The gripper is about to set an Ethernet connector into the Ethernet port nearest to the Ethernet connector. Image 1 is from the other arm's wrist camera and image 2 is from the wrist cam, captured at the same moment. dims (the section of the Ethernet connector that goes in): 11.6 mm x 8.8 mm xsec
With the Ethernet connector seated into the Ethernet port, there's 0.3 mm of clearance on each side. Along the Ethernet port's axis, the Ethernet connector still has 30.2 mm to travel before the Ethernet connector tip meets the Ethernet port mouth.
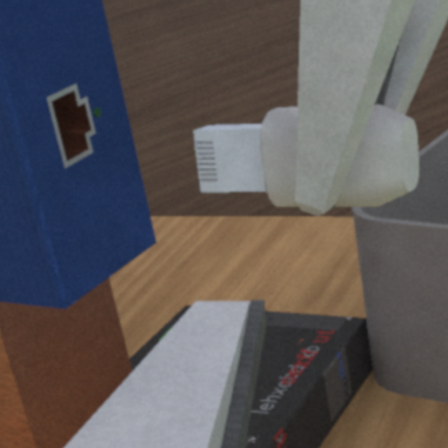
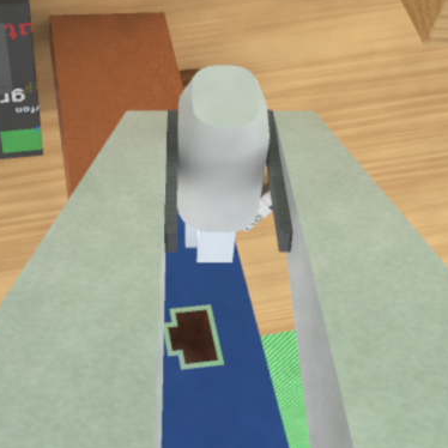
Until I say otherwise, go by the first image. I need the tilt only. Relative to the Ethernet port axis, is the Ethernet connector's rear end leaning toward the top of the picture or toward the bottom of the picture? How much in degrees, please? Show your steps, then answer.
Leading end at (203, 158)
30 mm back along its center line: (352, 156)
If it were straight, that would be at (345, 164)
The difference has a component of 8.7 px toward the top of the picture
At about 5.6 px/mm, that's 8.7 / 5.6 = 1.6 mm
Its rear end leans asin(1.6 / 30) = 3° that way, so its leading end points toward the bottom of the picture
=> up, 3°
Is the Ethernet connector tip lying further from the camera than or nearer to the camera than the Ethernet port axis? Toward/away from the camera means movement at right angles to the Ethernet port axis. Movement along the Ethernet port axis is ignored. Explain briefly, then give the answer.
The first image: leading end at (203, 158), Ethernet port at (70, 125)
The second image: leading end at (213, 236), Ethernet port at (196, 336)
Let g be the gap along the axis, d the offset away from the first image's camera, and s the offset downward in the first image
s ≈ 5.3 mm
In the first image it looks 24.3 mm out along the axis: 0.77 g + 0.64 d - 0.01 s = 24.3
In the second image it looks -2.2 mm across the axis (right is positive): -1.0 d - 0.1 s = -2.2
Solving: g = 30.2 mm, d = 1.7 mm
=> further
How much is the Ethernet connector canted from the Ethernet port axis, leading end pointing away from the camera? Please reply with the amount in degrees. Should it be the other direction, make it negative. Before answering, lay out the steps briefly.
If it were straight, the Ethernet connector would be seen about 57° from end-on
It's seen about 63° from end-on
Its rear end leans 63 - 57 = 6° further from the camera, so its leading end points nearer to the camera
=> -6
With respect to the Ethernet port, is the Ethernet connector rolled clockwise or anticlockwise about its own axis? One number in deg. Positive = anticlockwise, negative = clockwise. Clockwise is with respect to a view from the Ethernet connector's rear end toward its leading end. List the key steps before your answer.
Across its leading end, its midline runs from (200, 127) to (207, 188)
Matched to the Ethernet port, that would run from (197, 129) to (209, 187)
So it's rolled about 10° clockwise
=> -10
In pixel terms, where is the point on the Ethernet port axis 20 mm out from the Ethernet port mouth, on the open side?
(154, 128)
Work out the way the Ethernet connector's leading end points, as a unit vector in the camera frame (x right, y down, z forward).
[-0.95, -0.04, 0.30]
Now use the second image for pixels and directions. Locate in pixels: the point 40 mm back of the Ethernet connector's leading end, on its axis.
(224, 99)
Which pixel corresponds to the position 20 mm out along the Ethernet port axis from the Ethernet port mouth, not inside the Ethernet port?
(210, 288)
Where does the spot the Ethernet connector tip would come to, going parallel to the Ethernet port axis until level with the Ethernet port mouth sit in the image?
(192, 313)
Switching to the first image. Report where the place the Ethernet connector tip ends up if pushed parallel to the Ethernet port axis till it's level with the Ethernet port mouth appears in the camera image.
(76, 153)
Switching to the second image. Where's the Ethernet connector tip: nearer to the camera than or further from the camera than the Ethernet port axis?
further
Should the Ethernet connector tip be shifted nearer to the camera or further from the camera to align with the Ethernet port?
nearer
